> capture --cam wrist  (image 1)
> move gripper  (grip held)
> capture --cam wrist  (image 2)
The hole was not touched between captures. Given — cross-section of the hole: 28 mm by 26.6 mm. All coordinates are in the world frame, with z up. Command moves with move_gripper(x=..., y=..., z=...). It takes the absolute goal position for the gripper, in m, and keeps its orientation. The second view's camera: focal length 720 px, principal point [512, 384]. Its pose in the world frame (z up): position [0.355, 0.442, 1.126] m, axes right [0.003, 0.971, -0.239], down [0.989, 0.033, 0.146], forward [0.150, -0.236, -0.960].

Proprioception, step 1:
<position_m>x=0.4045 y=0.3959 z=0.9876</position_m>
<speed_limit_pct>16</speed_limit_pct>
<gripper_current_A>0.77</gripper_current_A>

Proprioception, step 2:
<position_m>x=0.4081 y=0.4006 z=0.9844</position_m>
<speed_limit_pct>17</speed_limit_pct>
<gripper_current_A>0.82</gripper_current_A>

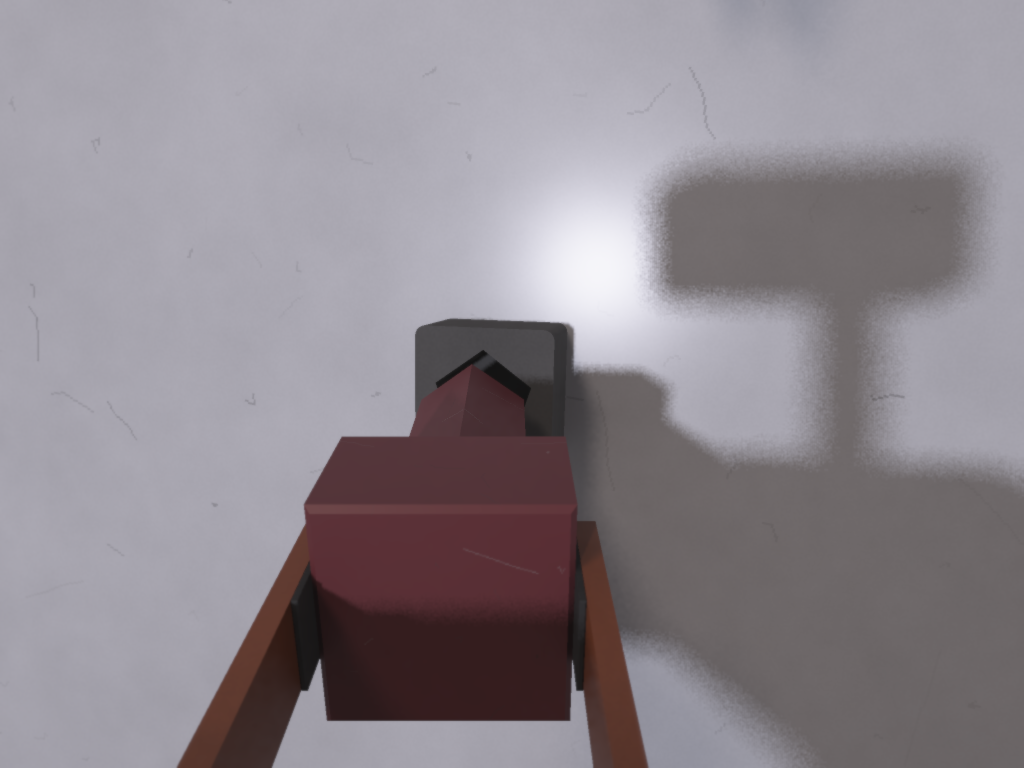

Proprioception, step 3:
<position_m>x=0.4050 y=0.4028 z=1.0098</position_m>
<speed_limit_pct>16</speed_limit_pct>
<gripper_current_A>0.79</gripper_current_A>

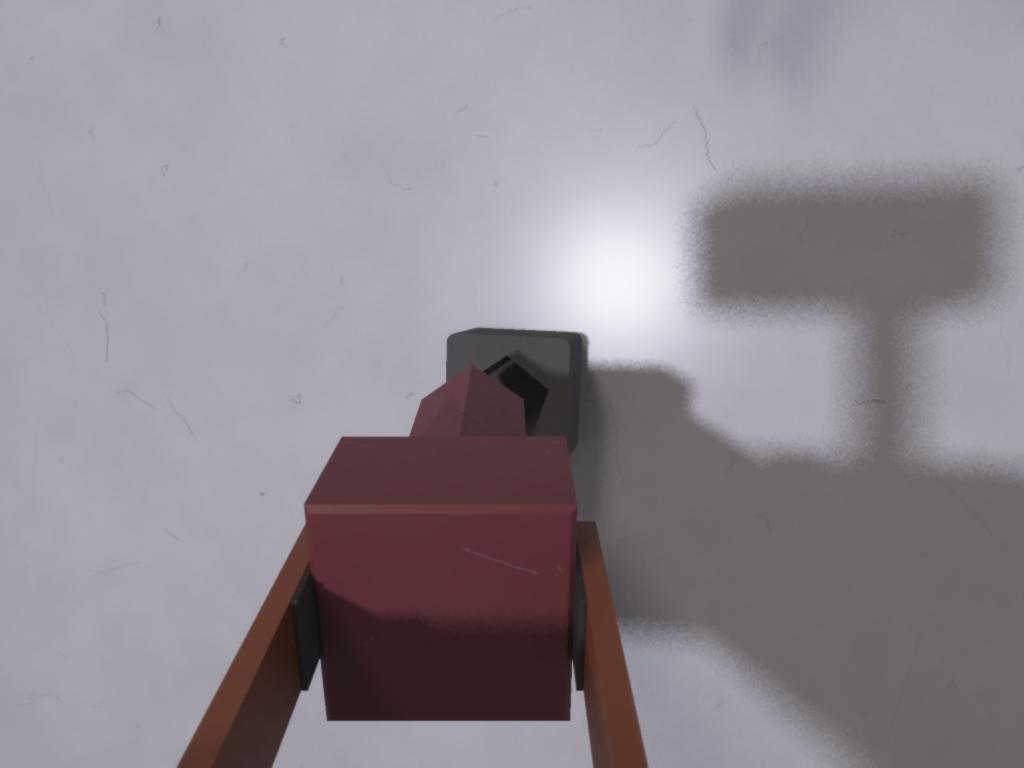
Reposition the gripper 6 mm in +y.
move_gripper(x=0.4050, y=0.4088, z=1.0098)
